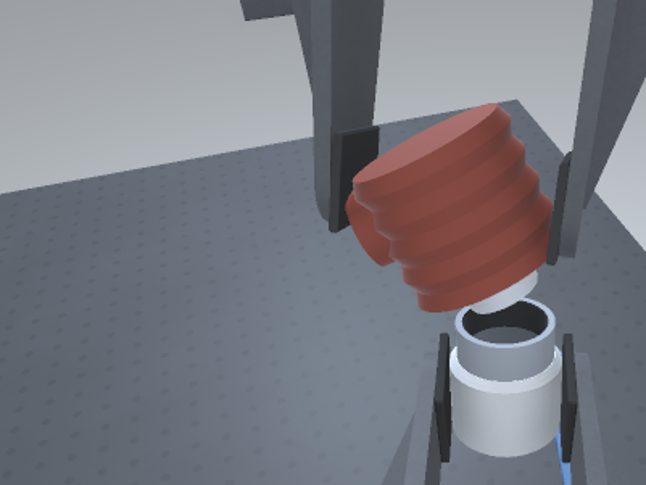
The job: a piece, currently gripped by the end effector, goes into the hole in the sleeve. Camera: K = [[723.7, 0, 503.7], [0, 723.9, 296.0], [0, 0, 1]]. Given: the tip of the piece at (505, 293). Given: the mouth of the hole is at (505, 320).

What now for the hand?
Swing the piece's back end 25.6 degrees right and 5.8 degrees toward the camera, pivoting on its tip. Then slide it straight in.
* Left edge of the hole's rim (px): (463, 320)
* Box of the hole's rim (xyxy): [463, 299, 547, 343]
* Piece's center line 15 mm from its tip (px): (465, 219)
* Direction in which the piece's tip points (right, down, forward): [0.44, 0.82, 0.36]
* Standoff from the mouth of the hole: 5.4 mm
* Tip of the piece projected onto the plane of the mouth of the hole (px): (505, 319)
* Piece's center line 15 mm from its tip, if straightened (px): (504, 213)
